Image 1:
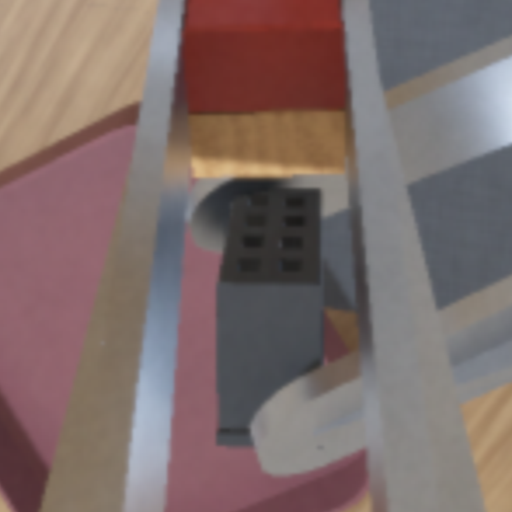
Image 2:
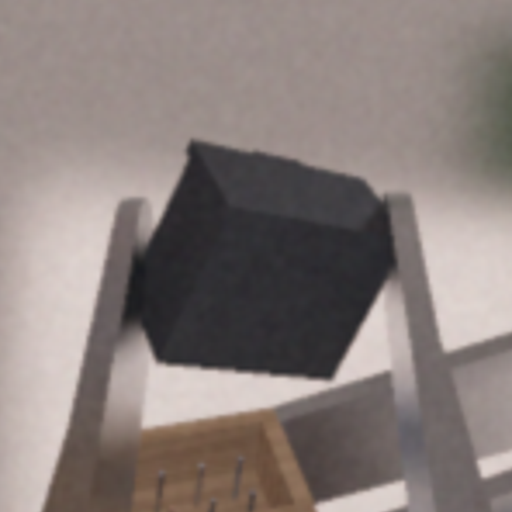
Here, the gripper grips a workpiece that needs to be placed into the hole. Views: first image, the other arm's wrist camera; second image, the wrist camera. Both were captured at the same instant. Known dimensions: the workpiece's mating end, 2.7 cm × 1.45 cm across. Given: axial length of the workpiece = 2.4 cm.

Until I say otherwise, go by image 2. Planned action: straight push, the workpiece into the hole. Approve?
Not yet. Tilt the workpiece's rear end 17° left and 8° towards the camera, pivoting on its leading end. Turn it 3° clockwise, as seen from its rear end. Move the workpiece 2.8 mm left and 1.4 mm towards the camera. Then slide it straight in.

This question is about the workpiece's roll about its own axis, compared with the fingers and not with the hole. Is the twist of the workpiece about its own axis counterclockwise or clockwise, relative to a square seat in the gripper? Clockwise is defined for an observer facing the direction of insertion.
counterclockwise

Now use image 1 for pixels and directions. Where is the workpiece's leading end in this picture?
(273, 231)

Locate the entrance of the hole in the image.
(270, 89)

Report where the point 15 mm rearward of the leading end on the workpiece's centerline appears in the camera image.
(274, 325)

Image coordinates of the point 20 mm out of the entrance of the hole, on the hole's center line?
(274, 192)

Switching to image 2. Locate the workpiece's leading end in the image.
(228, 336)

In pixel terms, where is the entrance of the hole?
(188, 478)

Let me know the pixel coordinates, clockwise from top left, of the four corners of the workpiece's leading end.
(125, 289), (290, 311), (331, 383), (154, 366)

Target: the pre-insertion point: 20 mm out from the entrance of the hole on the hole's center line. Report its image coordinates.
(203, 367)

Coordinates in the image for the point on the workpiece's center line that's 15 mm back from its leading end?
(276, 244)

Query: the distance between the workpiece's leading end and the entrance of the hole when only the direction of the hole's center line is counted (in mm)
24.6

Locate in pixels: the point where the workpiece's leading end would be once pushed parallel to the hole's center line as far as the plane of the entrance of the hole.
(209, 473)

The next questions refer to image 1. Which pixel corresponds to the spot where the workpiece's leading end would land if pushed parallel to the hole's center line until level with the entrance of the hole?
(268, 104)

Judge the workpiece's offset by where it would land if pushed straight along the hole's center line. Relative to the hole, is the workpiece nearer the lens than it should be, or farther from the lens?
Nearer
